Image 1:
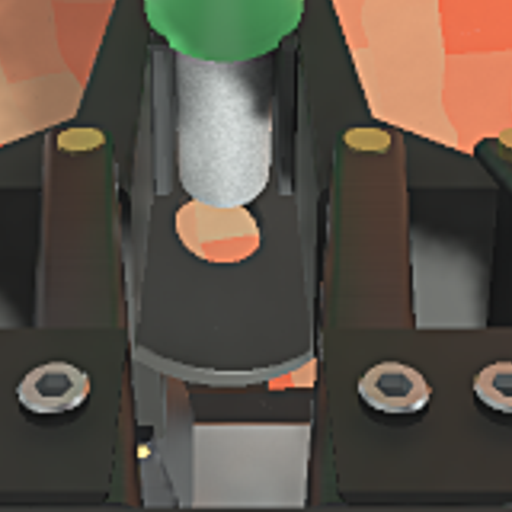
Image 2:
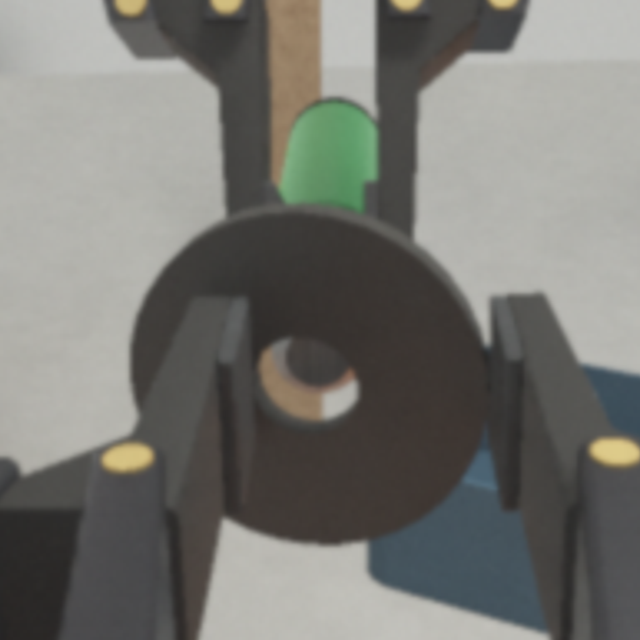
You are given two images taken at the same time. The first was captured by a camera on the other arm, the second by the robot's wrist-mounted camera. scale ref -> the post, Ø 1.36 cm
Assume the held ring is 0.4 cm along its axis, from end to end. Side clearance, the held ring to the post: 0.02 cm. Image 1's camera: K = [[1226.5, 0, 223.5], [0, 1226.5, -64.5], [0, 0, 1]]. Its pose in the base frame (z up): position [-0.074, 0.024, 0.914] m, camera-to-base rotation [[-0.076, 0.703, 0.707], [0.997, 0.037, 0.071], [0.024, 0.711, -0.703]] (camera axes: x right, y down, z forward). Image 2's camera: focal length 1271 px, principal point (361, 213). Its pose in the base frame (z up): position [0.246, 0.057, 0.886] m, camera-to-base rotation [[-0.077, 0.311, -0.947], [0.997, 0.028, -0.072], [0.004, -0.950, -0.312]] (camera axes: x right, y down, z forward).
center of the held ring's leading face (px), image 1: (219, 221)

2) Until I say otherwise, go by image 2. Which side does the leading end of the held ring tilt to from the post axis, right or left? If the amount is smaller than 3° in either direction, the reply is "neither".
right
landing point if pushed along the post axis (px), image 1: (219, 188)
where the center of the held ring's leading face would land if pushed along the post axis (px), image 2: (313, 343)
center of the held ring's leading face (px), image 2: (310, 372)
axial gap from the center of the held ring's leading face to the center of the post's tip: 9.5 mm

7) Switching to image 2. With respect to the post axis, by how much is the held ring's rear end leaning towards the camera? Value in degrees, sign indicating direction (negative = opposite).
-1
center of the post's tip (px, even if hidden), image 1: (224, 175)

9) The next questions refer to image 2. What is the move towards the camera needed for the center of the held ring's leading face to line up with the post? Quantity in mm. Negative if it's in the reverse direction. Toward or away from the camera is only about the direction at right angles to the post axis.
-2.1

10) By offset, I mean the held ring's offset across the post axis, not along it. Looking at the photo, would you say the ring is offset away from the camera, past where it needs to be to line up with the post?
No
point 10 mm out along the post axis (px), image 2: (315, 389)
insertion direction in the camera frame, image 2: [0.00, -0.33, 0.95]
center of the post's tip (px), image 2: (318, 357)
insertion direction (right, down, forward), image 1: [0.00, -0.69, -0.72]
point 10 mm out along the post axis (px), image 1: (224, 210)
